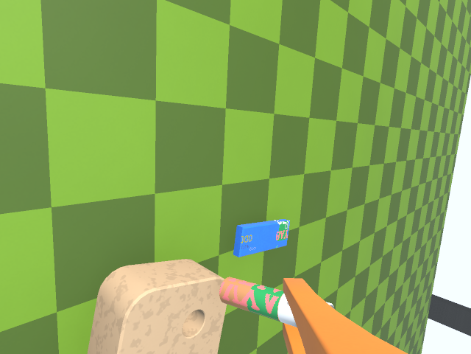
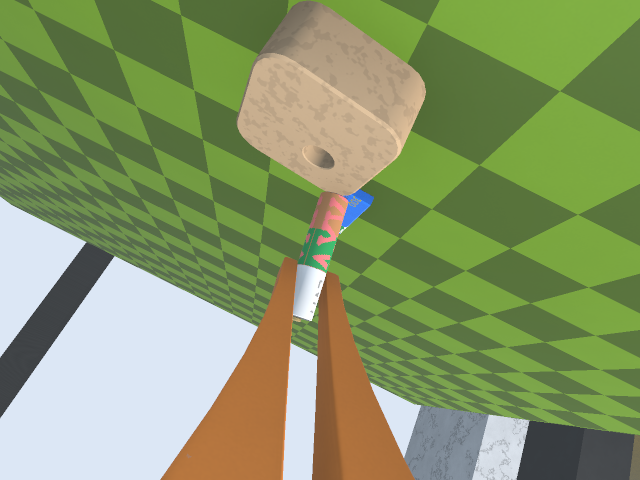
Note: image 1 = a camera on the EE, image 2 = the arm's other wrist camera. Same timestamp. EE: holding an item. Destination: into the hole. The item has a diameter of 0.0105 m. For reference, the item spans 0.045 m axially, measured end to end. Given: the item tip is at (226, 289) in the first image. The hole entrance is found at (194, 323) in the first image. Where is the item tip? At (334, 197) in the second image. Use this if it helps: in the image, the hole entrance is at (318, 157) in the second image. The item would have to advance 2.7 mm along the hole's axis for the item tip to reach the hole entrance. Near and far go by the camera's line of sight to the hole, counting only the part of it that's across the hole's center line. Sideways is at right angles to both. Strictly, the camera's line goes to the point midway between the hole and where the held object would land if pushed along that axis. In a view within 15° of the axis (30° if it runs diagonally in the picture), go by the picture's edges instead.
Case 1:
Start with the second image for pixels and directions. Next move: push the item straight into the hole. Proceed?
Not yet. Swing the item's tail end 9° left and 8° towards the camera, pivoting on its tip. Shift the item 11.2 mm left and 14.0 mm towards the camera. Then slide it straight in.
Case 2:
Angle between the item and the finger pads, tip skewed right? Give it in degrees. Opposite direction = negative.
0
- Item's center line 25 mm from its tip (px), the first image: (279, 305)
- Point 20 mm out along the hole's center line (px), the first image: (228, 352)
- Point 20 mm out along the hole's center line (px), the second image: (291, 207)
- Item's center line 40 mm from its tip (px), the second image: (300, 305)
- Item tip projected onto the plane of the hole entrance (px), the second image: (337, 191)
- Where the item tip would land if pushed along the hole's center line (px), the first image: (222, 287)
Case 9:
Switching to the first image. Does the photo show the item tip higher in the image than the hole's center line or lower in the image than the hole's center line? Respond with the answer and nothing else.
Higher
